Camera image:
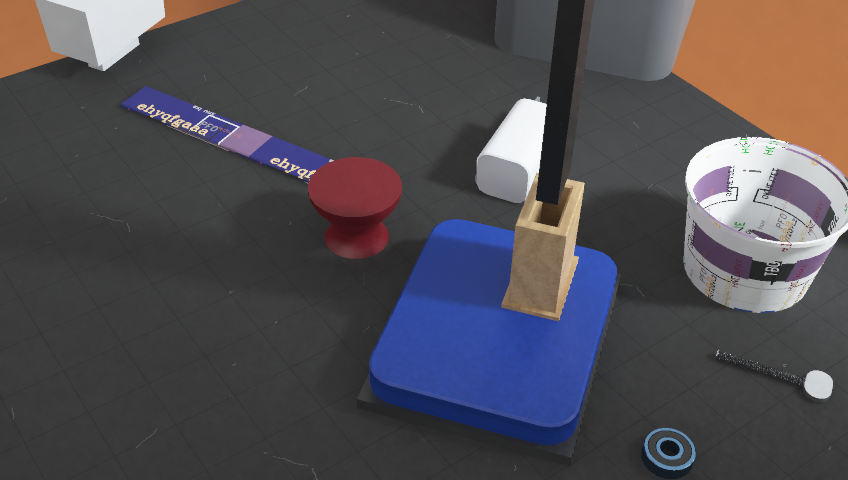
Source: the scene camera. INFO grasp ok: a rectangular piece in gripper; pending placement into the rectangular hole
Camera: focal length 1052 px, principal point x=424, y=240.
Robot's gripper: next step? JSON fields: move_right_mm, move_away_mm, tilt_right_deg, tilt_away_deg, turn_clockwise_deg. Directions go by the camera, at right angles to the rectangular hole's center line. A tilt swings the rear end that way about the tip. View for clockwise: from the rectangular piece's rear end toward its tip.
{"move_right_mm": 0.0, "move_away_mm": 0.0, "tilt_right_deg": 0, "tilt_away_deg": 0, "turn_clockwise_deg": 0}

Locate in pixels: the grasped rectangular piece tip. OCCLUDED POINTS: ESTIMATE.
x=553, y=184

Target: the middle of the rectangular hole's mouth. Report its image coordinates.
x=551, y=202

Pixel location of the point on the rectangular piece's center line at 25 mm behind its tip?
x=560, y=129

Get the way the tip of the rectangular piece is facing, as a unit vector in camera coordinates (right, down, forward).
[-0.02, 0.74, 0.68]

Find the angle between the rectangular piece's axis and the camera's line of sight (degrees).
51

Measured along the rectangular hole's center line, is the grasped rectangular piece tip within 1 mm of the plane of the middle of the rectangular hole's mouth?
No

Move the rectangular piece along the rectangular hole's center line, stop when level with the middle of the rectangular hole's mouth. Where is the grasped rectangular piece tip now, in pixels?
x=551, y=202
